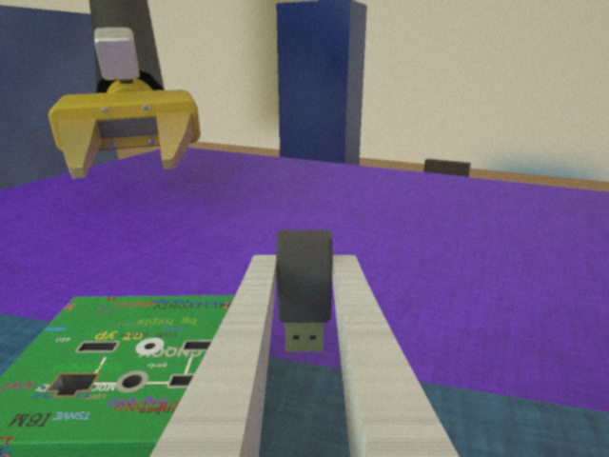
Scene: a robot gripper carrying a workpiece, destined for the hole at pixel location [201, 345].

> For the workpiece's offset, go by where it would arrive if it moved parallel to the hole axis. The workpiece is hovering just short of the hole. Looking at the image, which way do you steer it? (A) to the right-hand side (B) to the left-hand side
B
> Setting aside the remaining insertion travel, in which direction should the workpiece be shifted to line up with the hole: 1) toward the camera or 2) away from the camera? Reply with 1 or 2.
2
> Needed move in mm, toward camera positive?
-17 mm
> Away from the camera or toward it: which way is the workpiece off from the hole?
toward
